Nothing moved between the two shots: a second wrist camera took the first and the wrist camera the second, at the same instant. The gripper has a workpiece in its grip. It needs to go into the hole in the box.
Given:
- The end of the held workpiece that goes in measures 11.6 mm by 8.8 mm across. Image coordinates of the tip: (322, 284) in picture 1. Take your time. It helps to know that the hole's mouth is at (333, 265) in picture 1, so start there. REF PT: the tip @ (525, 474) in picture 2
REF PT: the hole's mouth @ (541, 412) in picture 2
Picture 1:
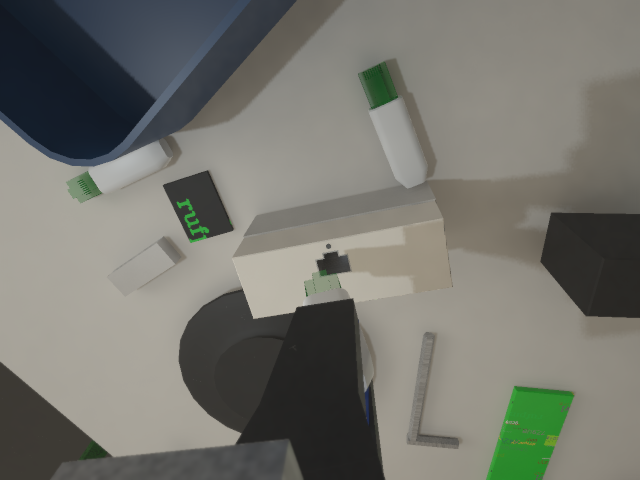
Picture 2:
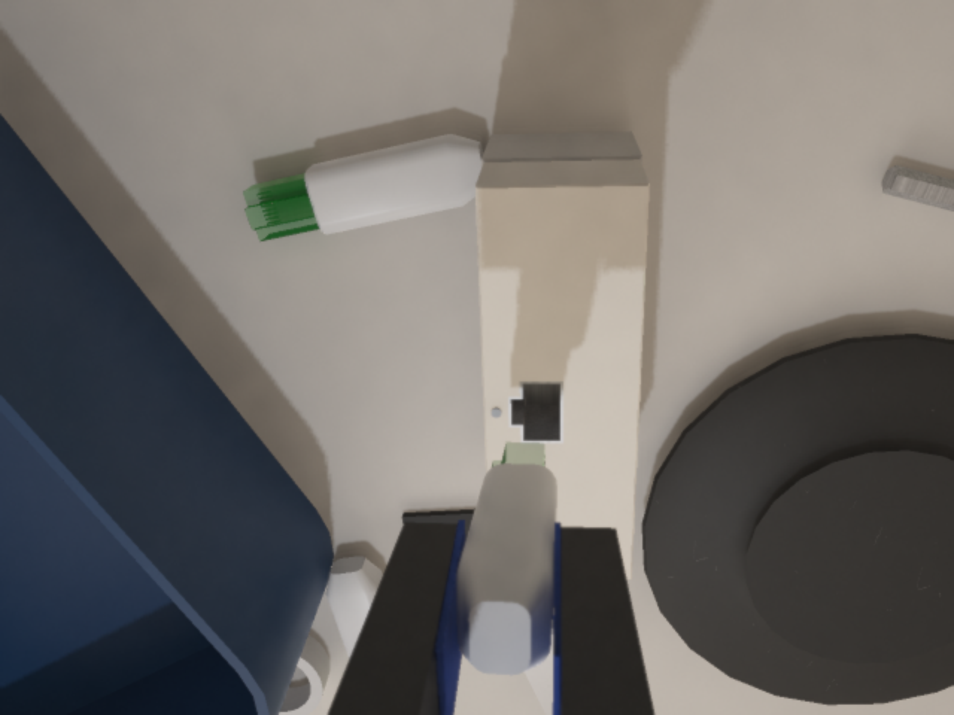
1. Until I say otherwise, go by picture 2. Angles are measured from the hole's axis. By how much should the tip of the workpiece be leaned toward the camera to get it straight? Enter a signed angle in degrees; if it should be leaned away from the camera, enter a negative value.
11°
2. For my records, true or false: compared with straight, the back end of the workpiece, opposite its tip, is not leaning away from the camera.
True
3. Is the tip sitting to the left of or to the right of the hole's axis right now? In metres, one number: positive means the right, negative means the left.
-0.0023
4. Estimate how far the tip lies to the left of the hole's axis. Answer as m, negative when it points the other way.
0.0023
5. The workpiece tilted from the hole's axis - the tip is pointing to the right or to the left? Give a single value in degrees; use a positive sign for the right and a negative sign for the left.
2
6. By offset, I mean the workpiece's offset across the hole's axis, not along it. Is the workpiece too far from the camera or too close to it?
Too far from the camera, by 2.5 mm.
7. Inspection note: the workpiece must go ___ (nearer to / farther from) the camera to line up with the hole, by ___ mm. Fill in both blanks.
Nearer to, 2.5 mm
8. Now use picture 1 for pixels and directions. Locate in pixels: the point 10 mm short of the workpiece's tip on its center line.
(325, 298)
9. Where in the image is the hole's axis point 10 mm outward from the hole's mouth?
(332, 278)
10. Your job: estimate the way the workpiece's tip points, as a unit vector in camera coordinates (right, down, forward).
[-0.10, -0.35, 0.93]
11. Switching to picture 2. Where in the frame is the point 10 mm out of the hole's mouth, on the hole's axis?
(540, 438)
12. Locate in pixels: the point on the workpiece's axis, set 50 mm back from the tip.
(501, 625)
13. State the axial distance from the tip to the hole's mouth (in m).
0.0181 m
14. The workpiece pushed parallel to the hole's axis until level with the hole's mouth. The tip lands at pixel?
(528, 423)
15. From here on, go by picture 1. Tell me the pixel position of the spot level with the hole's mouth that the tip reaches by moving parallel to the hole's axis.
(326, 261)
